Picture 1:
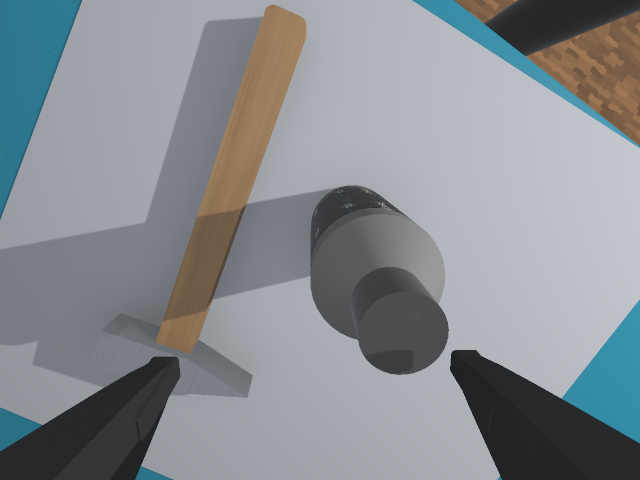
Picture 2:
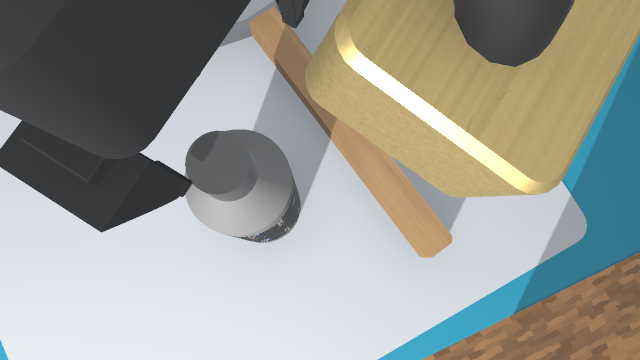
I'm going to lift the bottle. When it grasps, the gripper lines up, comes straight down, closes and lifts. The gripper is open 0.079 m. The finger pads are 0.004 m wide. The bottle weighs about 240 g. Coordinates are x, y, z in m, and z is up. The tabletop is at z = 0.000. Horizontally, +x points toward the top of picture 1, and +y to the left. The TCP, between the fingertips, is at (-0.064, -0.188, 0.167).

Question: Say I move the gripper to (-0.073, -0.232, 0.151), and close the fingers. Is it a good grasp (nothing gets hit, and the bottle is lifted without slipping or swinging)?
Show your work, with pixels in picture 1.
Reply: Open fingertips: (328, 362) and (560, 357)
Their height above the table: 0.151 m
Way in: clear.
The fingers overlap it by 0.009 m from their tips.
They only catch its edge, so the first finger pushes it aside.
Answer: No

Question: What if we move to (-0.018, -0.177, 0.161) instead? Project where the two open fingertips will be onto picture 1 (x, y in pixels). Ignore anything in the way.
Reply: (134, 206) and (416, 201)

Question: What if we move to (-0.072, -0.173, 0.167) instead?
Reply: (132, 392) and (398, 386)
